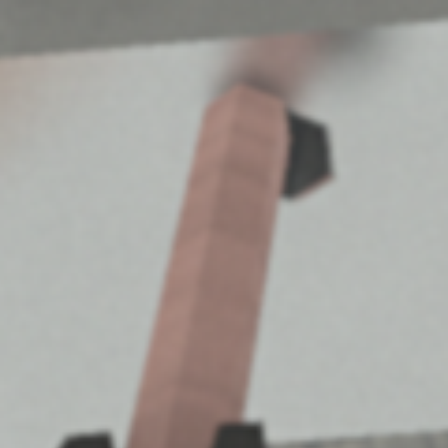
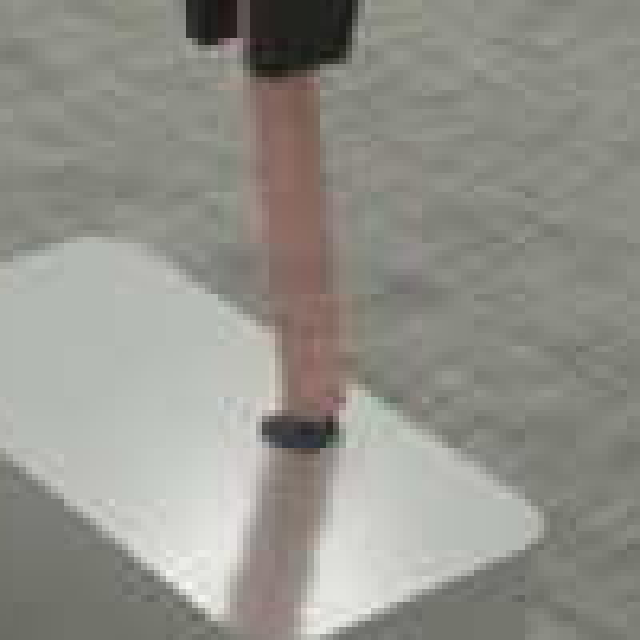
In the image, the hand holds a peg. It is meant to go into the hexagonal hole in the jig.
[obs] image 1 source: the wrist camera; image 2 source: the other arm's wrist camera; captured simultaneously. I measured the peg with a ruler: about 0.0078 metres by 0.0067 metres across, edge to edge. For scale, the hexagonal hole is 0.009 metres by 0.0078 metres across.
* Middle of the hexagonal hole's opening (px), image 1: [283, 156]
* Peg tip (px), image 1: [247, 121]
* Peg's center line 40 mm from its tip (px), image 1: [186, 432]
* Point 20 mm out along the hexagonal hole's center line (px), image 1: [260, 258]
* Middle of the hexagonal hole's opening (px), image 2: [300, 429]
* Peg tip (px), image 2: [314, 402]
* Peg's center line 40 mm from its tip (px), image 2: [281, 85]
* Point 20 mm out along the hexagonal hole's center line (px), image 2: [312, 267]
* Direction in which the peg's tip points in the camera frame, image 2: [0.08, 0.74, 0.66]
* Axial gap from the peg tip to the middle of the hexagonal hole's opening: 1 mm
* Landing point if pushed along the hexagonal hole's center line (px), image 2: [313, 409]
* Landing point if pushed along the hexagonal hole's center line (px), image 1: [248, 117]

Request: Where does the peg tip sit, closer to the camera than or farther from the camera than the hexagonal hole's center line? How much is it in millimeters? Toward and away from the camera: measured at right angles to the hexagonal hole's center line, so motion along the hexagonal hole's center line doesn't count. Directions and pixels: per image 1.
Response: Closer, 3 mm

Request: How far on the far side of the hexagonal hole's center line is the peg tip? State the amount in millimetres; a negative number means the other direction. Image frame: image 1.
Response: -3

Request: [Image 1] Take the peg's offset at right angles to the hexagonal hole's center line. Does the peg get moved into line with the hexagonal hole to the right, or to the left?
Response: right

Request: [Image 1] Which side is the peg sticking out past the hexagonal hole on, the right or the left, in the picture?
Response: left

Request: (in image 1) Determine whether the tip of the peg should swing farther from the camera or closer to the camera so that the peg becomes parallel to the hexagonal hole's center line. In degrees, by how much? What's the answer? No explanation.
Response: Farther, 10 degrees

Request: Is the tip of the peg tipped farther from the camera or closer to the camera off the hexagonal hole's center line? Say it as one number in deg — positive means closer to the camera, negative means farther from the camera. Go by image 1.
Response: 10

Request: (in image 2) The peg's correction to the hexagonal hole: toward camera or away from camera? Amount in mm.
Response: Toward camera, 4 mm.

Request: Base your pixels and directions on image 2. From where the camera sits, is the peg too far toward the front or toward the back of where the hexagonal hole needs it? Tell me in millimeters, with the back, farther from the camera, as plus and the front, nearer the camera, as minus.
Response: +4 mm
